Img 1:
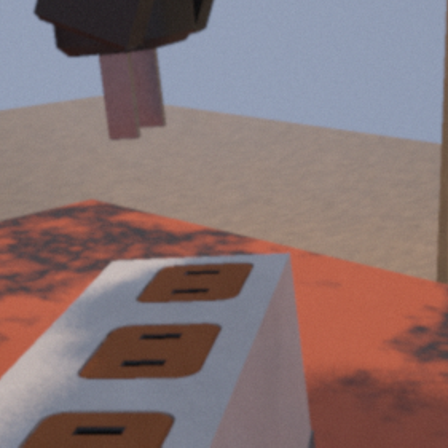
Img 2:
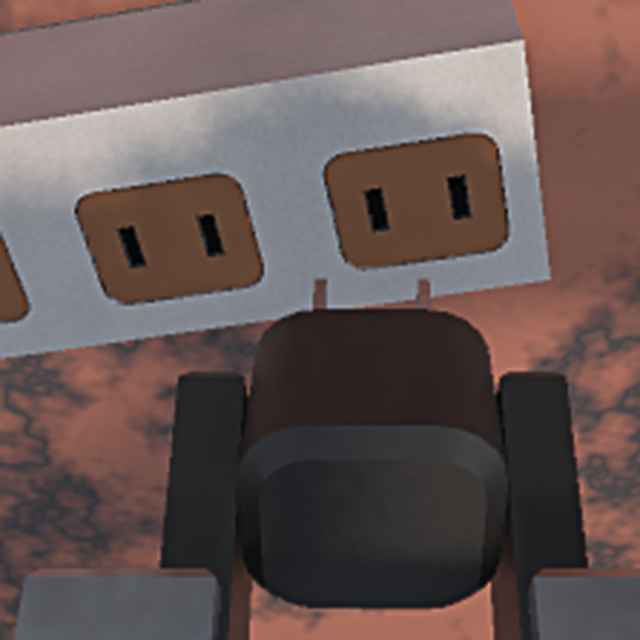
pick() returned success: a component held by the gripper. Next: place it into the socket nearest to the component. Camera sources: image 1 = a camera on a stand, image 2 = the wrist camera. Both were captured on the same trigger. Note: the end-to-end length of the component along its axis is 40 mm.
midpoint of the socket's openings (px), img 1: [196, 281]
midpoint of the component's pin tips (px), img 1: [138, 133]
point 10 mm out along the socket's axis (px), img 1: [190, 234]
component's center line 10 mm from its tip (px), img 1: [132, 84]
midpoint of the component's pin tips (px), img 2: [371, 297]
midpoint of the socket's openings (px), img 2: [417, 204]
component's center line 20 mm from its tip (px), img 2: [371, 400]
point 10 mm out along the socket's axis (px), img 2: [420, 238]
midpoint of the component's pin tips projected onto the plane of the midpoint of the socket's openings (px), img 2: [371, 172]
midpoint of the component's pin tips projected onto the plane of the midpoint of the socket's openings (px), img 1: [158, 291]
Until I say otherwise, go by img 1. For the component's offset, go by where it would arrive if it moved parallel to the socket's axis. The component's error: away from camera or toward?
Toward the camera.
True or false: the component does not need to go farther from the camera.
False
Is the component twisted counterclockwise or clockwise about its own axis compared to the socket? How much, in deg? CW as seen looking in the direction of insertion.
10 degrees clockwise
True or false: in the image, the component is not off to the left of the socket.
False
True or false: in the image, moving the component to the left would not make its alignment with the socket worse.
False
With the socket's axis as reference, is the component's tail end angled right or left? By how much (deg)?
0 degrees
